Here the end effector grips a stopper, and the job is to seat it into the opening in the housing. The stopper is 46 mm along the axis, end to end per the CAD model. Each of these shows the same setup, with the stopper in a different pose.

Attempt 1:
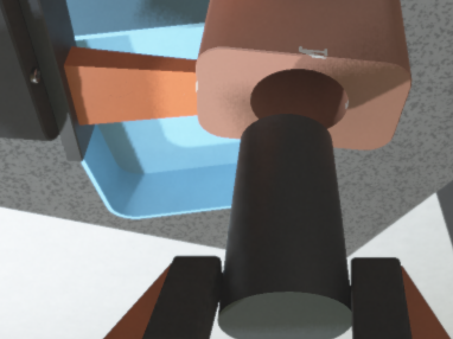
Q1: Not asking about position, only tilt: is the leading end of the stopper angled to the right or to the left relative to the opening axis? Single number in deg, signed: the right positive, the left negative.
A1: -2.5
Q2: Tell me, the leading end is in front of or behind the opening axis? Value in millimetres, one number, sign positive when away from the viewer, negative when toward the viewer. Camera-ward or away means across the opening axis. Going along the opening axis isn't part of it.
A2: 2.3
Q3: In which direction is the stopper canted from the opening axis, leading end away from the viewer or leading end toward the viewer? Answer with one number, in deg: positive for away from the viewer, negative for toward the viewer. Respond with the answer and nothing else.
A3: 0.8
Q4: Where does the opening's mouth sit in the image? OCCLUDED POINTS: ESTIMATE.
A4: (299, 103)

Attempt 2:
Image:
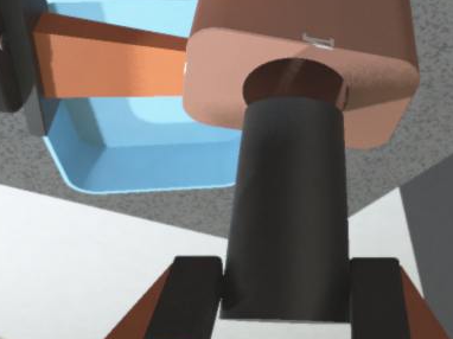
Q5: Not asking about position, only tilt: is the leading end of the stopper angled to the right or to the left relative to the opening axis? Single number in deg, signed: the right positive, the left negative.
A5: -1.0
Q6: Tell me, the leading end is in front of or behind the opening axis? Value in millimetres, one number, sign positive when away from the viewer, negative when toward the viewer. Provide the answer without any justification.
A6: 0.0
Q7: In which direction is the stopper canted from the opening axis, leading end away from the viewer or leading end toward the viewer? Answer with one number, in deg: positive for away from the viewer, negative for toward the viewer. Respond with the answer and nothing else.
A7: -18.3
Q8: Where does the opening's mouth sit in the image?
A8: (295, 95)

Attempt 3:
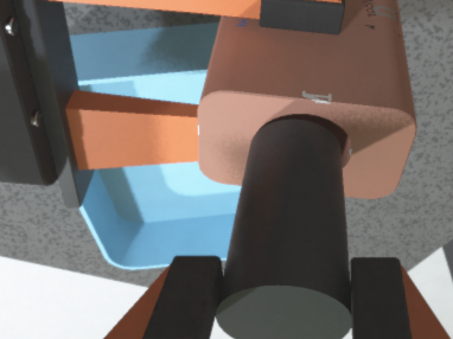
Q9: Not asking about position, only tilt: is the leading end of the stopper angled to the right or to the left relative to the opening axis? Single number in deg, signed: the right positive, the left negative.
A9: 0.0
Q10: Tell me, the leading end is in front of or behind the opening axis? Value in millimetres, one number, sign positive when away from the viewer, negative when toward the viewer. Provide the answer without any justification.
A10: -1.1
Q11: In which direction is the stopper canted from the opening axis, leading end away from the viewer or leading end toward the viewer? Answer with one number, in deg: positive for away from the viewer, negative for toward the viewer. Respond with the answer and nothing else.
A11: 0.0
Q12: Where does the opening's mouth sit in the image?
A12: (302, 149)

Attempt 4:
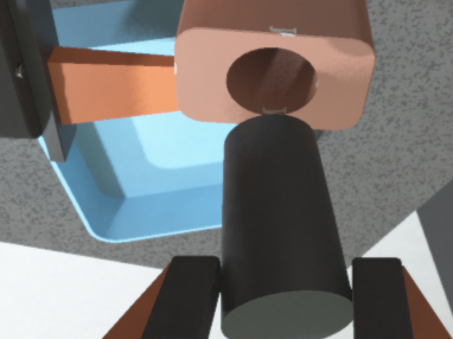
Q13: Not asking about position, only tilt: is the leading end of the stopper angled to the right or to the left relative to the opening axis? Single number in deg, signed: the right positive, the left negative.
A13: -6.2
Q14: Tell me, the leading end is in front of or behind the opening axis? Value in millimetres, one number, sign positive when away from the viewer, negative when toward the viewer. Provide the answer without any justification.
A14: 0.0
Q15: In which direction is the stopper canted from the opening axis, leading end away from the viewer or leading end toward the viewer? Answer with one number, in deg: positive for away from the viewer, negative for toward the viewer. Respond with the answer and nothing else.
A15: -3.4
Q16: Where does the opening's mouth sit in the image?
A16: (272, 83)

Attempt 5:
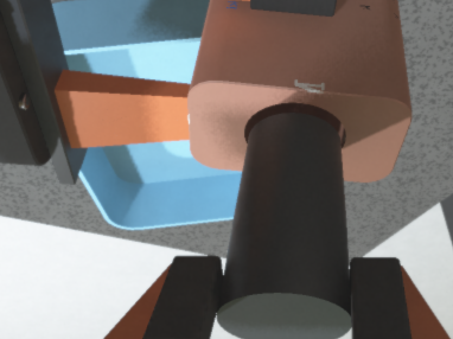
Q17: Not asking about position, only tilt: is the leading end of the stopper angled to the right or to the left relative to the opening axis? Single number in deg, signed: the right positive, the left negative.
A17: 0.0
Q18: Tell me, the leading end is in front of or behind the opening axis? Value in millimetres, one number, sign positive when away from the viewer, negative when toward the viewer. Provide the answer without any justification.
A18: 0.0
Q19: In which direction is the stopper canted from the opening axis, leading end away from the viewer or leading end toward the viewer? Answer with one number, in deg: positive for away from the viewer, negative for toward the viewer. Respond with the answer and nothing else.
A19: 0.0
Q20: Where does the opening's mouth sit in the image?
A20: (295, 136)

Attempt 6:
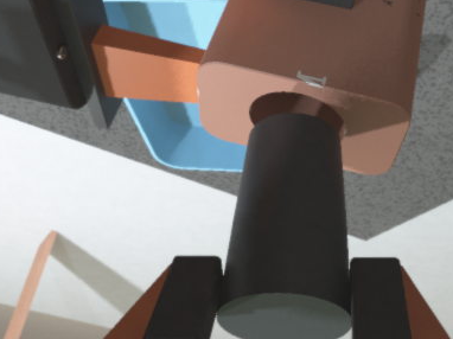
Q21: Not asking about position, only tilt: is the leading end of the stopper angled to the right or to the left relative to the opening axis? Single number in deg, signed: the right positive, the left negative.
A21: -9.5
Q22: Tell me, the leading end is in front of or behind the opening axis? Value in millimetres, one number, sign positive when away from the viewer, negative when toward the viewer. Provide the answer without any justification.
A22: -1.8
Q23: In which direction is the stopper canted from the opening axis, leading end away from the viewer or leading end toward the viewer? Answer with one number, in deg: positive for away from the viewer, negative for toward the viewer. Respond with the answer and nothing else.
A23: 6.6
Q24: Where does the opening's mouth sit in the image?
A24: (296, 123)

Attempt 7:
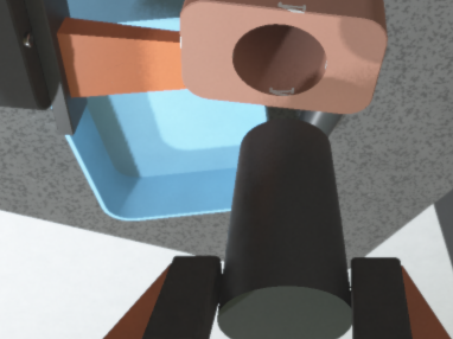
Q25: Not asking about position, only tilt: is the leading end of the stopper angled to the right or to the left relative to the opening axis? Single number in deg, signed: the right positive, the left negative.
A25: -3.6
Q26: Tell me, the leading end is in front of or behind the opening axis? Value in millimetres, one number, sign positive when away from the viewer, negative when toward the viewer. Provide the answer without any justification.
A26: 9.7
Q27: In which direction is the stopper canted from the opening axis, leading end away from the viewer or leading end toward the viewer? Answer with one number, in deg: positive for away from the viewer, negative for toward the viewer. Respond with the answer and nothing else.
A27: 1.6
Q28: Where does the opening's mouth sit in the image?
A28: (279, 62)

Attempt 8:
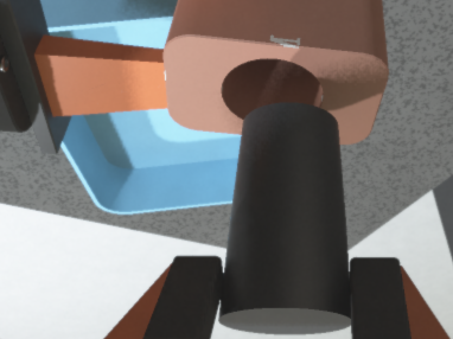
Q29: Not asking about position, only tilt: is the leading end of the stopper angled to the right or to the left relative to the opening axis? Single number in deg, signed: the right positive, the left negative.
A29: -2.2
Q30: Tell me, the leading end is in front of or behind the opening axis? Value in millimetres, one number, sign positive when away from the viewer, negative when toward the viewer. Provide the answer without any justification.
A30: 0.6
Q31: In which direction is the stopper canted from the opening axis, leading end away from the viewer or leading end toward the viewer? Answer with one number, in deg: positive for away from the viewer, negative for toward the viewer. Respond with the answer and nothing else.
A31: -10.4
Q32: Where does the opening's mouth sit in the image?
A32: (272, 95)
